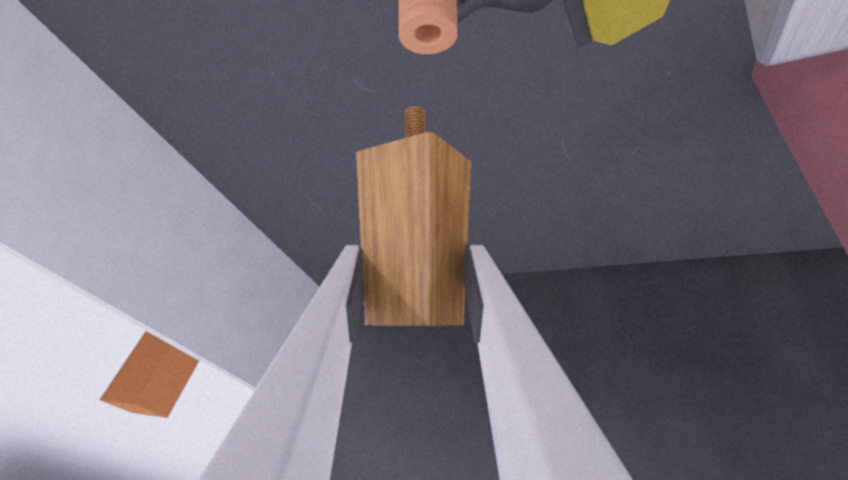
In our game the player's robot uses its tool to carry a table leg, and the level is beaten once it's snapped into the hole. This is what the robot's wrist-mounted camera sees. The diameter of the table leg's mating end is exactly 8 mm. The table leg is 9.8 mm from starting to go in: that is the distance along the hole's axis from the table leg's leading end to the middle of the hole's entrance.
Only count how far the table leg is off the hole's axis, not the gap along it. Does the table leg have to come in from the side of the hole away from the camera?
Yes

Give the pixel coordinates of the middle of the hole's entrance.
(428,35)

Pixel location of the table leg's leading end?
(415,111)

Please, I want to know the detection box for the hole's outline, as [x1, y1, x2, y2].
[414, 25, 441, 44]

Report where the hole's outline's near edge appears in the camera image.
(428,25)

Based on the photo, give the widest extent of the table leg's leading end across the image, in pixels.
20

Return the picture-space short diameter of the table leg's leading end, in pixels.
10

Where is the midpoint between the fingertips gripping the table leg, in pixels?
(414,260)

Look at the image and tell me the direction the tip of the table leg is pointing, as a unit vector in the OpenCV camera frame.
[0.00, -0.98, 0.19]

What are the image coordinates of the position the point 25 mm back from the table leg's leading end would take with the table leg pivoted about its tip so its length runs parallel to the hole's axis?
(415,174)

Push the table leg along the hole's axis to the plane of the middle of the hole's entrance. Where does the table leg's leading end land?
(415,87)
